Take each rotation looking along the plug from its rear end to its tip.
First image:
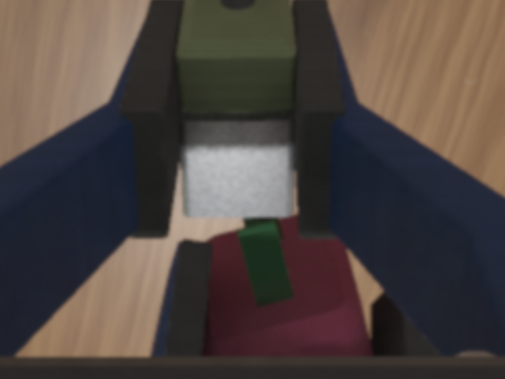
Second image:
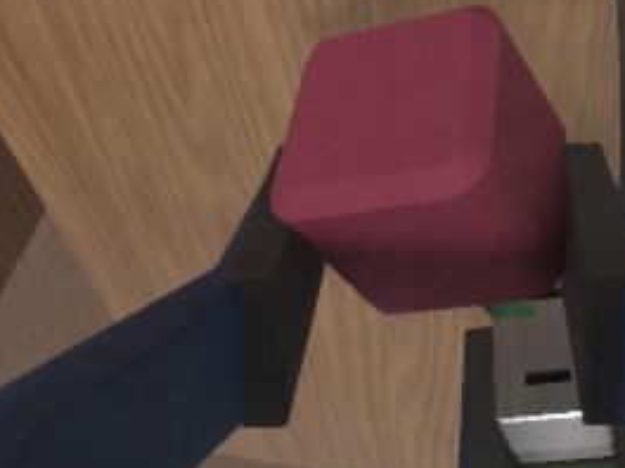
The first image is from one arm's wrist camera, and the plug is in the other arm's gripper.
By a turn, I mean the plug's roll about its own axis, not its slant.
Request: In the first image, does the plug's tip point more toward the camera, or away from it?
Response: Toward
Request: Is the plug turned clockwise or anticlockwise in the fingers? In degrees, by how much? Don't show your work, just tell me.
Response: 5.6 degrees clockwise
